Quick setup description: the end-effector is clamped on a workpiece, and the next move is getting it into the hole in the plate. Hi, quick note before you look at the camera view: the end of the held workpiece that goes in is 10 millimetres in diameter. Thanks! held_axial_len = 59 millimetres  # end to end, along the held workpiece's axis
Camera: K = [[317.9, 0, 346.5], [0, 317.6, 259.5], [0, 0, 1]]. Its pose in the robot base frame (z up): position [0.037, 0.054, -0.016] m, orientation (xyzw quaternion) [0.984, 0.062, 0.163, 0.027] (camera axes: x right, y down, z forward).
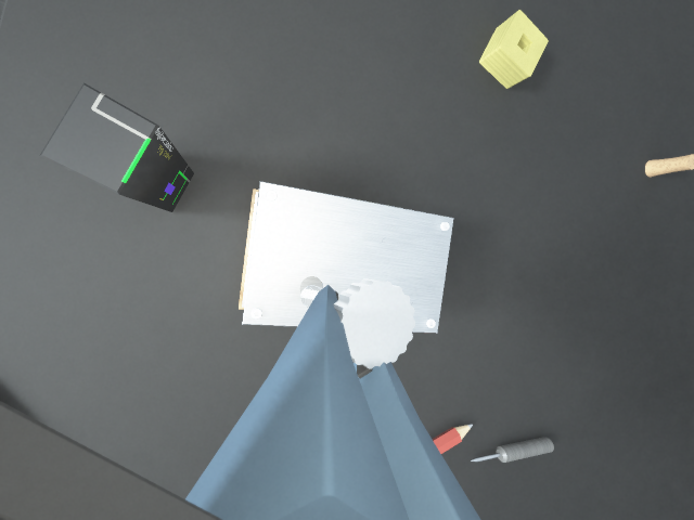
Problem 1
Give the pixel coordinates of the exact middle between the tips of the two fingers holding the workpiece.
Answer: (346, 309)

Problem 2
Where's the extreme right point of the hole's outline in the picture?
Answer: (323, 287)

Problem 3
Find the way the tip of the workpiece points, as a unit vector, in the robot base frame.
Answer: [-0.10, -0.06, -0.99]

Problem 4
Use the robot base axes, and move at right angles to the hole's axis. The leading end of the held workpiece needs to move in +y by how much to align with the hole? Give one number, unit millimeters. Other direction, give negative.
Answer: +2.4

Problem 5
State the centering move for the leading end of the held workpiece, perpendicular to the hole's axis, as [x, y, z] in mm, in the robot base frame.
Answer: [2.0, 2.4, 0.0]

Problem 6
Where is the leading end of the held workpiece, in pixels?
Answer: (311, 296)

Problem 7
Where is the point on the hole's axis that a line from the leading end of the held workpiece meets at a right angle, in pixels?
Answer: (316, 291)

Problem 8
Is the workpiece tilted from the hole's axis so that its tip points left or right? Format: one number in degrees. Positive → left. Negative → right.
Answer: +6

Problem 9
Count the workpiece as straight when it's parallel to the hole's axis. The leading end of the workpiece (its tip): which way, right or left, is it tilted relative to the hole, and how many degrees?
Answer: Left, 6°

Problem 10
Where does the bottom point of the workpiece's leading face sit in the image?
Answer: (311, 307)

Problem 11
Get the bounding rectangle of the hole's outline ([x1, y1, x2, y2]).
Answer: [300, 276, 323, 299]

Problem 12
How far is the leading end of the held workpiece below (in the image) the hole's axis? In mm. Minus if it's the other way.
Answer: +2.1

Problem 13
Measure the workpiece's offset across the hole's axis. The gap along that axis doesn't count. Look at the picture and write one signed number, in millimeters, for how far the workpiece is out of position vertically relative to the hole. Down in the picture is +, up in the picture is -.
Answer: +2.1 mm

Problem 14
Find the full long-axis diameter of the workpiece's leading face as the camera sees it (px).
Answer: 22 px

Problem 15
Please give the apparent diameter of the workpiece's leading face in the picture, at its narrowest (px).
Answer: 20 px

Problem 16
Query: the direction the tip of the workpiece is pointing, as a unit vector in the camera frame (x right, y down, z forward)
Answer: [-0.42, -0.03, 0.91]

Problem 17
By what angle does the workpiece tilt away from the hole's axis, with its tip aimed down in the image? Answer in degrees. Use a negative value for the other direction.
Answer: +2

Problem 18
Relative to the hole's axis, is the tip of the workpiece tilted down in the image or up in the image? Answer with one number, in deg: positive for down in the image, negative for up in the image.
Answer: +2

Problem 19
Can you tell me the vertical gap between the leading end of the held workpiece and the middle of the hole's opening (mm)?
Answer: 8.9 mm

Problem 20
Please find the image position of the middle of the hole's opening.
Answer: (311, 288)

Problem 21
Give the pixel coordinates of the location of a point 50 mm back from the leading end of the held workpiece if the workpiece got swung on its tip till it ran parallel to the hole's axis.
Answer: (347, 327)

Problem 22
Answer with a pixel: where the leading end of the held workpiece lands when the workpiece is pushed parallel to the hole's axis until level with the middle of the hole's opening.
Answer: (307, 292)
